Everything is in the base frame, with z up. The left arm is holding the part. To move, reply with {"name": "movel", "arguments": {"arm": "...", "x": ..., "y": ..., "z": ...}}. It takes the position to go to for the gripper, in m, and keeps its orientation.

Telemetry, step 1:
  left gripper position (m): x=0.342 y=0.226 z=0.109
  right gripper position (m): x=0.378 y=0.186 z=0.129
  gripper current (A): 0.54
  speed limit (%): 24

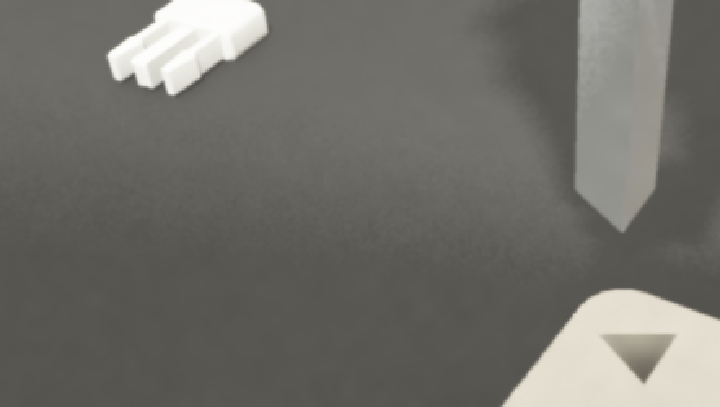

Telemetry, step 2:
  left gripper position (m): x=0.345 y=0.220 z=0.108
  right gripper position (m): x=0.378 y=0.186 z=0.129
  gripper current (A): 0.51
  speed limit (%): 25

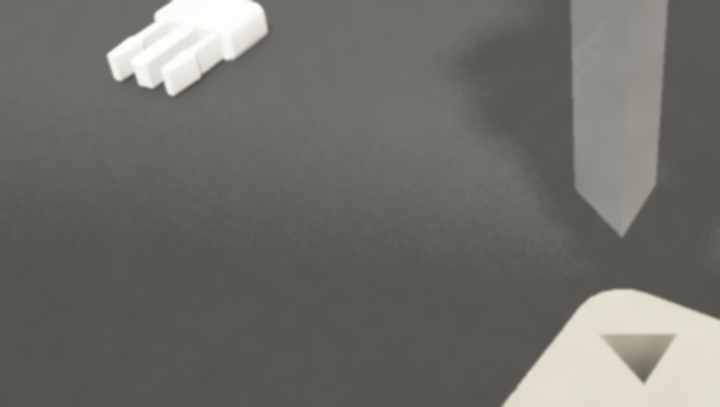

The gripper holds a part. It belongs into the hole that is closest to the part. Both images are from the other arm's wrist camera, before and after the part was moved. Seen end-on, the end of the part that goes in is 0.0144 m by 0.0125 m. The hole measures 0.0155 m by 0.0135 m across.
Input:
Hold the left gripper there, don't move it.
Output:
{"name": "movel", "arguments": {"arm": "left", "x": 0.345, "y": 0.220, "z": 0.108}}
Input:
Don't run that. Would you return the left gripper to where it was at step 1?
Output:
{"name": "movel", "arguments": {"arm": "left", "x": 0.342, "y": 0.226, "z": 0.109}}
